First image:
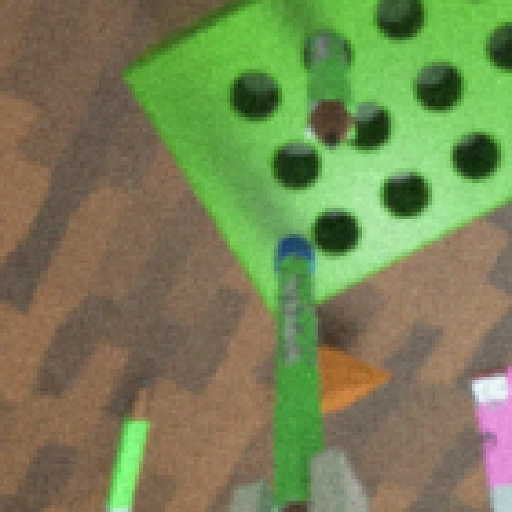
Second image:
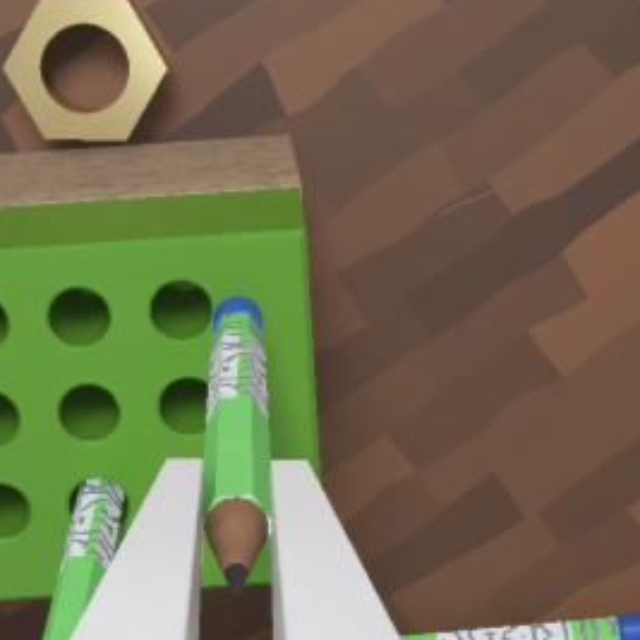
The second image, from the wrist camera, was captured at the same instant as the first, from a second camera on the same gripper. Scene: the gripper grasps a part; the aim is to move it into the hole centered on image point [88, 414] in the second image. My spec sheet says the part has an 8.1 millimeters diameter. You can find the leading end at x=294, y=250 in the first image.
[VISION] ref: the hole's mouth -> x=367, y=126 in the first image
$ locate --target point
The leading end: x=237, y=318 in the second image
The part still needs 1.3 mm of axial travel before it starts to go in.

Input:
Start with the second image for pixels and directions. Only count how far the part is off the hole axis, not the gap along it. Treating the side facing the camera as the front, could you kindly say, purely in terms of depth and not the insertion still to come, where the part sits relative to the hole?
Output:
In front of it

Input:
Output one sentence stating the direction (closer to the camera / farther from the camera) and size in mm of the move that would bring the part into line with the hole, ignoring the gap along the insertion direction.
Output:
Move it 21.0 mm farther from the camera.
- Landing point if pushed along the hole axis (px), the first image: x=294, y=248
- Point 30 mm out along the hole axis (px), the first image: x=374, y=162
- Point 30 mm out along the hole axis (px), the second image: x=70, y=486

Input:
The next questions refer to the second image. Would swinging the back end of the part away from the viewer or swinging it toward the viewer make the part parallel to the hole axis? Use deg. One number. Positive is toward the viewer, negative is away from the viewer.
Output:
-4

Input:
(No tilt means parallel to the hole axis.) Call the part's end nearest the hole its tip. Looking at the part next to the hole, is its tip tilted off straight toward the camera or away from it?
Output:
Its tip is tilted off away from the camera.
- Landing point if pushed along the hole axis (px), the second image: x=237, y=315
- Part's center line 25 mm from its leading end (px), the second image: x=237, y=358
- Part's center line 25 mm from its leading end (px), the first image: x=295, y=300
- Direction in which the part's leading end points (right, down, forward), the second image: [-0.01, -0.23, 0.97]

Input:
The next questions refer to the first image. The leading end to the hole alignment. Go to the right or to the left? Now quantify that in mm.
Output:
Right, 16.4 mm

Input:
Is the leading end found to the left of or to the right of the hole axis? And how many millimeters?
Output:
Left, 16.4 mm
